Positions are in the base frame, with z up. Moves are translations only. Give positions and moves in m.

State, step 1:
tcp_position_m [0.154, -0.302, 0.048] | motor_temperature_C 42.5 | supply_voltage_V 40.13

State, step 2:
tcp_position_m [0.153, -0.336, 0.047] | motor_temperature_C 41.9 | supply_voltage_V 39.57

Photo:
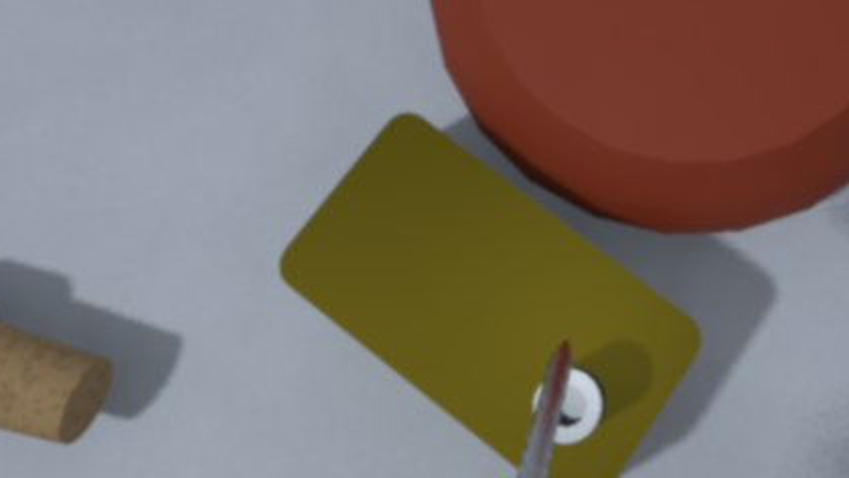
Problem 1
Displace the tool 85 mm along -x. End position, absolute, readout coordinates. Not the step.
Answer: [0.068, -0.336, 0.047]
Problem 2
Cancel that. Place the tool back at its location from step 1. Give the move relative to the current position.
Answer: [0.001, 0.034, 0.001]
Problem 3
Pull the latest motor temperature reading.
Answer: 41.9 C
